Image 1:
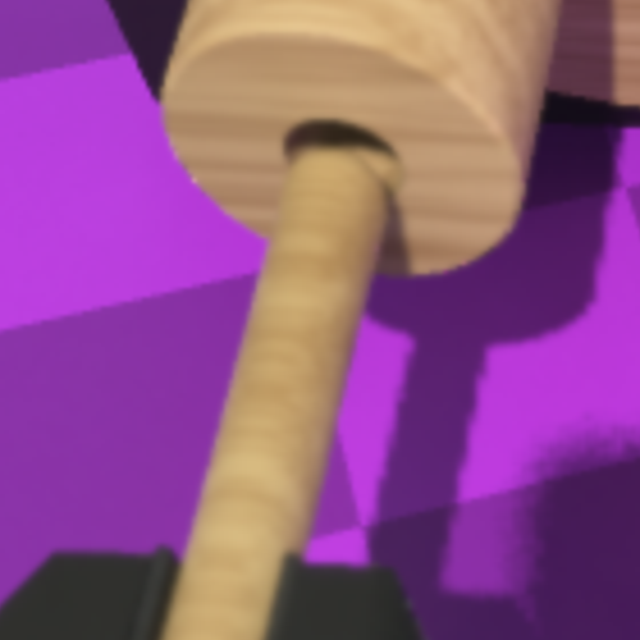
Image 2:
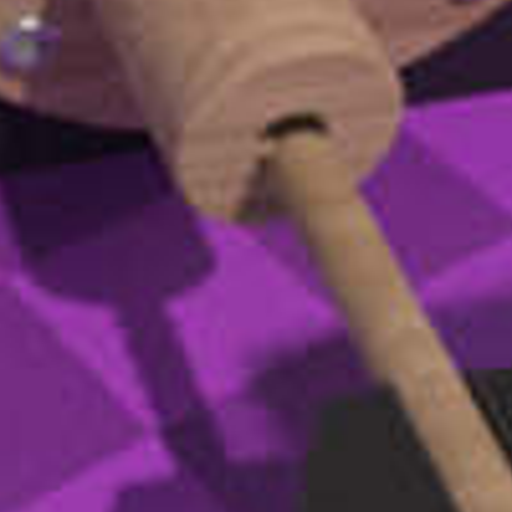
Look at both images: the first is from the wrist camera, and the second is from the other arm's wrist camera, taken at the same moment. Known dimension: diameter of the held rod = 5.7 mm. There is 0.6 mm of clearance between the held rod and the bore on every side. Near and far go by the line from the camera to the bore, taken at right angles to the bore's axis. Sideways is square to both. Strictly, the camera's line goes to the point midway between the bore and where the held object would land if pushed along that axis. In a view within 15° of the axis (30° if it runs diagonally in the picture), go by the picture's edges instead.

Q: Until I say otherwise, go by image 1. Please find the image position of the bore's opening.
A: [344, 162]
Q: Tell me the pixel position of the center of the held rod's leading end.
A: [344, 163]
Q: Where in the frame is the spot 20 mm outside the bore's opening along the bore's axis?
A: [273, 445]
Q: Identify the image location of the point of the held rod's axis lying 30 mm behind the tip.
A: [233, 607]
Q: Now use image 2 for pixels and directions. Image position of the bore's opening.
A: [290, 143]
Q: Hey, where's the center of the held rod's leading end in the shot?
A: [291, 143]
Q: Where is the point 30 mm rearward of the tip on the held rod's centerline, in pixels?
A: [433, 414]
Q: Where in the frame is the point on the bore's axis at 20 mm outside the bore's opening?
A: [380, 314]
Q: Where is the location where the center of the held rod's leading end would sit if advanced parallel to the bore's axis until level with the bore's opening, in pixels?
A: [290, 142]
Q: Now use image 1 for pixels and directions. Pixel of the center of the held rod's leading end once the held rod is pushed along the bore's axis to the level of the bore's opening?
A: [345, 161]
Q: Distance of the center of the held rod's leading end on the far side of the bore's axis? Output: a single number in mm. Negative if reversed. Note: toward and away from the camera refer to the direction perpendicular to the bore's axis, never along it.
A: 0.0
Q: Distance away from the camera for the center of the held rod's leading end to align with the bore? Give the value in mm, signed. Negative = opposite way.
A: 0.0
